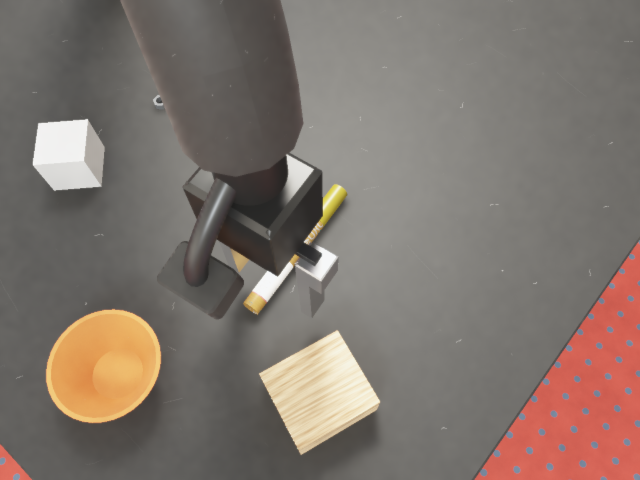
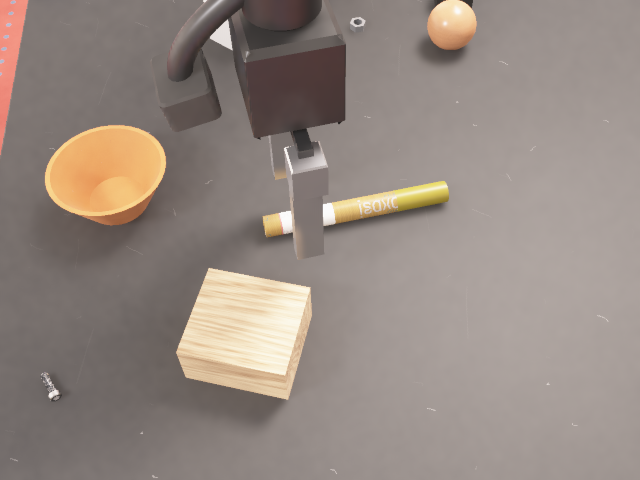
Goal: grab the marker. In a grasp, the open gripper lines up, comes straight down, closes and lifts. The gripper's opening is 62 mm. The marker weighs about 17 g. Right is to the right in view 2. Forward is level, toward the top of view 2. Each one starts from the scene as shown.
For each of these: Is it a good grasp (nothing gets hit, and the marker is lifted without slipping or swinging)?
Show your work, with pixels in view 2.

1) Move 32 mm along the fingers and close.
Open fingertips: [290, 206] and [308, 272]
Their height above the table: 4 mm
Way in: clear.
The fingers overlap it by 12 mm from their tips.
Width at the pads: 18 mm
Once gripped, the pads press on it head-on.
Weight: about 17 g
Center of mass: [356, 208], 47 mm horizontally from the middle of where it's gripped
The pads can hold that.
Answer: Yes

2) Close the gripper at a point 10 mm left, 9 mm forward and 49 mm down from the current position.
Open fingertips: [279, 210] and [296, 274]
Their height above the table: -13 mm
Way in: a finger hits the table at [266, 194].
Answer: No

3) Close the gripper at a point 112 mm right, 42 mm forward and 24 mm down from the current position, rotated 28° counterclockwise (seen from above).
Open fingertips: [417, 162] and [478, 209]
Their height above the table: 12 mm
Way in: clear.
The fingers overlap it by 5 mm from their tips.
They meet a corner or a slope.
That's too steep for friction to hold.
Answer: No

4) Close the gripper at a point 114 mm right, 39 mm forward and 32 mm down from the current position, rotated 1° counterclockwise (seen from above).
Open fingertips: [435, 165] and [464, 225]
Their height above the table: 4 mm
Way in: clear.
The fingers overlap it by 12 mm from their tips.
Width at the pads: 16 mm
Once gripped, the pads press on it head-on.
Weight: about 17 g
Center of mass: [356, 208], 68 mm horizontally from the middle of where it's gripped
The pads can hold that.
Answer: Yes

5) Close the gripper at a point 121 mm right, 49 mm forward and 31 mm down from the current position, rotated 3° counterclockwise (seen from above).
Open fingertips: [442, 155] and [474, 214]
Their height above the table: 5 mm
Way in: clear.
Between the pads: nothing. They close 3 mm to the side of it.
Answer: No

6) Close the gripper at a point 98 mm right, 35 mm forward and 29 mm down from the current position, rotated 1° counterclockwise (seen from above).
Open fingertips: [415, 166] and [443, 227]
Their height above the table: 7 mm
Way in: clear.
The fingers overlap it by 9 mm from their tips.
Width at the pads: 16 mm
Once gripped, the pads press on it about 5° from head-on.
Weight: about 17 g
Center of mass: [356, 208], 57 mm horizontally from the middle of where it's gripped
The pads can hold that.
Answer: Yes

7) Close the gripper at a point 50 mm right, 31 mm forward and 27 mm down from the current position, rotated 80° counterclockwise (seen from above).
Open fingertips: [324, 202] and [406, 197]
Their height above the table: 9 mm
Way in: a finger hits the marker at [418, 190].
Answer: No
